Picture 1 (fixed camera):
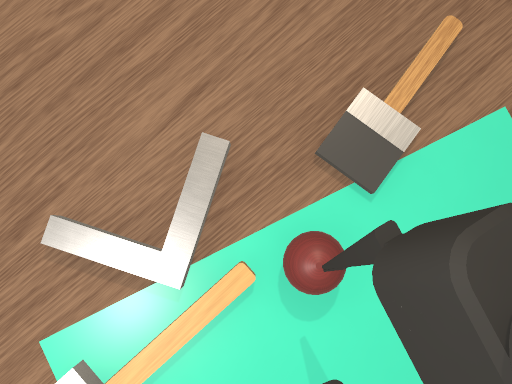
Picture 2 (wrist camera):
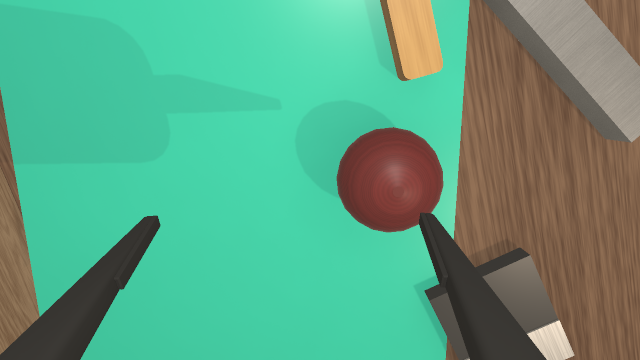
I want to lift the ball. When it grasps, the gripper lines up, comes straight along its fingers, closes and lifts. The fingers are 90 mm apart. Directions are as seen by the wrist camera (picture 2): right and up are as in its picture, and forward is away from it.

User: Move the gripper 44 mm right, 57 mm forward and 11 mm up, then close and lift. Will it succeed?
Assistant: Yes.
